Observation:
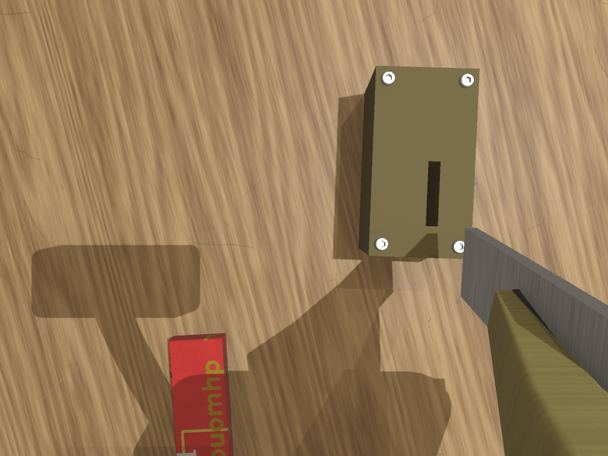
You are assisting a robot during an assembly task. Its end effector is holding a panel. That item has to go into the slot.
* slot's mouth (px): [433, 193]
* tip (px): [468, 262]
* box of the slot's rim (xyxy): [425, 161, 440, 226]
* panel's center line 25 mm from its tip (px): [492, 282]
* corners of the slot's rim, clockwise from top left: [428, 161], [440, 161], [437, 226], [425, 226]
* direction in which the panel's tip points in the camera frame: [0.03, -0.20, 0.98]

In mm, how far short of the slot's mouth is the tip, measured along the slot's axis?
Hard to tell when looking along the axis: about 19 to 41 mm. A side view would help.
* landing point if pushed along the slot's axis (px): [449, 256]
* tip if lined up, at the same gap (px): [449, 191]
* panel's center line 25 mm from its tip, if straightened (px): [493, 270]

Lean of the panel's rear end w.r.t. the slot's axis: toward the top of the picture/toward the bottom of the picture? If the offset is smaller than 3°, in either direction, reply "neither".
down

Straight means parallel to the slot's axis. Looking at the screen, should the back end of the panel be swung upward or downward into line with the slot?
upward

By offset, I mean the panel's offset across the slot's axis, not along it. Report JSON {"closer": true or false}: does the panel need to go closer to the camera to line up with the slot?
{"closer": true}

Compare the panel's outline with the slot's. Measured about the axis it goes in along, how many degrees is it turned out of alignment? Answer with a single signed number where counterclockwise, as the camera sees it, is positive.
+2 degrees

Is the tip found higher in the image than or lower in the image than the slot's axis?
lower

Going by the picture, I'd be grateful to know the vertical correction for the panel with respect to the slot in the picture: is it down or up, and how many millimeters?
Up, 27 mm
